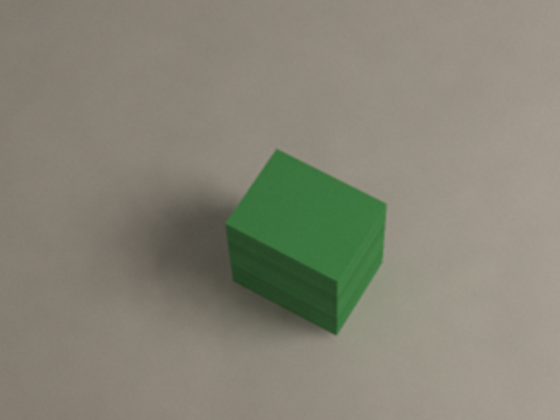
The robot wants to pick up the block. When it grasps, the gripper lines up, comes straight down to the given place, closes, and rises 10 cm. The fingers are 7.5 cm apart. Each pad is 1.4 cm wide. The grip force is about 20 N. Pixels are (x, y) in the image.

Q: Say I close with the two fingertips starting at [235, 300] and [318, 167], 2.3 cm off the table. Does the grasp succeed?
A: Yes
